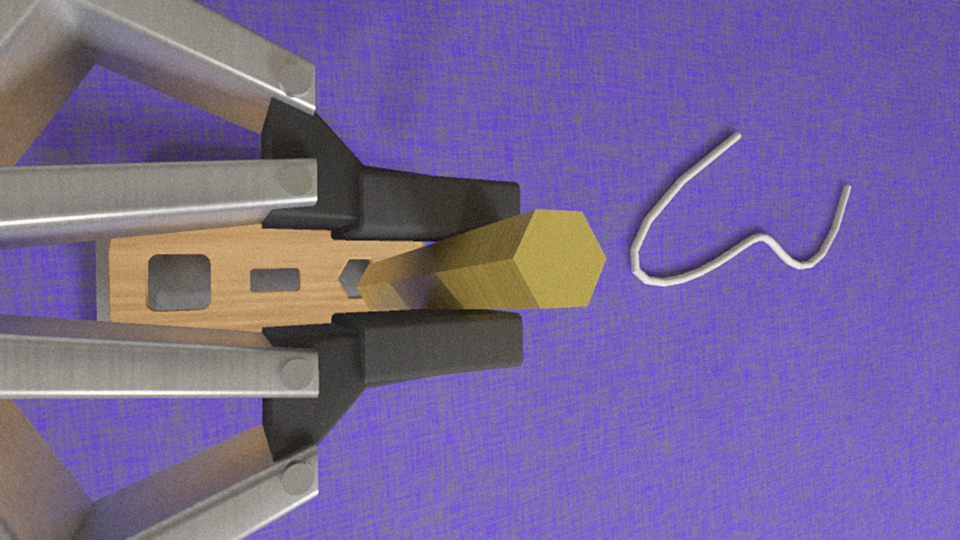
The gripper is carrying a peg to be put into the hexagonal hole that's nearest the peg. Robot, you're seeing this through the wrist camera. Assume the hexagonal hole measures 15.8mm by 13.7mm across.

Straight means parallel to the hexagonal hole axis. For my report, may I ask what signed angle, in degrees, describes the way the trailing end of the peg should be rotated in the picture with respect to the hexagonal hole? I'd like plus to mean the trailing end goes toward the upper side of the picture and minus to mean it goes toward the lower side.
-6.1°
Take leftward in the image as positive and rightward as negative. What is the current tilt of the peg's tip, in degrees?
1.9°
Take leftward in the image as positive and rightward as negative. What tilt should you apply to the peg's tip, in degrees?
-1.9°
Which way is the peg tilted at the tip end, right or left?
Left
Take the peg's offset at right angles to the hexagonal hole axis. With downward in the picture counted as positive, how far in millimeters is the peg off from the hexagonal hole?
+0.8 mm
